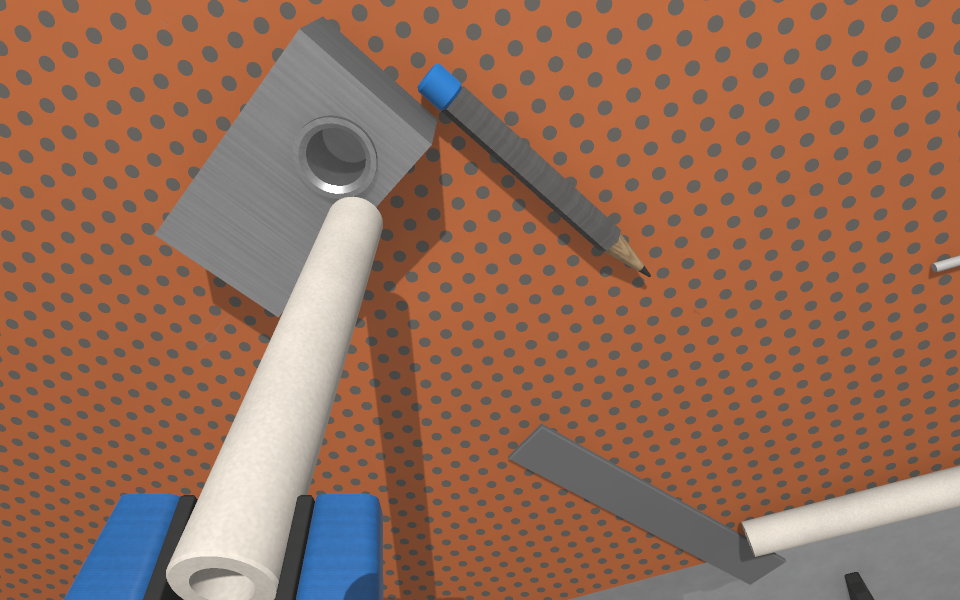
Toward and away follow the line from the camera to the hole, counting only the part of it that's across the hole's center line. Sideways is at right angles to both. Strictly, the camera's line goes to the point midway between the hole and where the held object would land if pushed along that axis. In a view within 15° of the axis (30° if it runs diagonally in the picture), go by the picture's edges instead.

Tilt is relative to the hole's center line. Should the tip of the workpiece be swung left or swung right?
It should be swung right.

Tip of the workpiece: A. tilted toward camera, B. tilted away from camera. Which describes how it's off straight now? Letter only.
A

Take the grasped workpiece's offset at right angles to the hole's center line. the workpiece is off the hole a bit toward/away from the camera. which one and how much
away, 12.1 mm

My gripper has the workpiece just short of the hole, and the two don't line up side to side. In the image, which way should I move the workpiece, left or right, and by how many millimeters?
Left, 12.9 mm

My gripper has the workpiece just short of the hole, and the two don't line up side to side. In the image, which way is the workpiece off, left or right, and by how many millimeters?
Right, 12.9 mm
